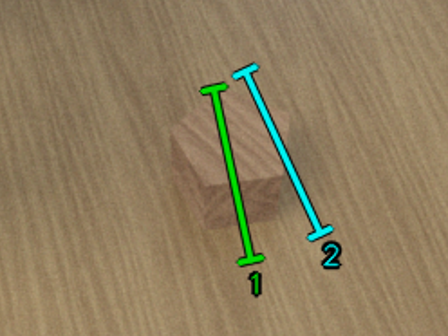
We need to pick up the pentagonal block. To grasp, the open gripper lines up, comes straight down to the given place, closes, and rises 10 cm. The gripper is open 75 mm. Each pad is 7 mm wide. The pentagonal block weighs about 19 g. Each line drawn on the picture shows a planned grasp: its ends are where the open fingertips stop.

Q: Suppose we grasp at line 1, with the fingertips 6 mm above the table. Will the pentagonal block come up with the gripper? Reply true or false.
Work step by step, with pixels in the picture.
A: Open fingertips: (213, 88) and (250, 260)
Way in: clear.
The fingers overlap it by 22 mm from their tips.
Width at the pads: 39 mm
Once gripped, the pads press on it head-on.
Weight: about 19 g
Center of mass: (232, 161), 3 mm horizontally from the middle of where it's gripped
The pads can hold that.
Answer: true
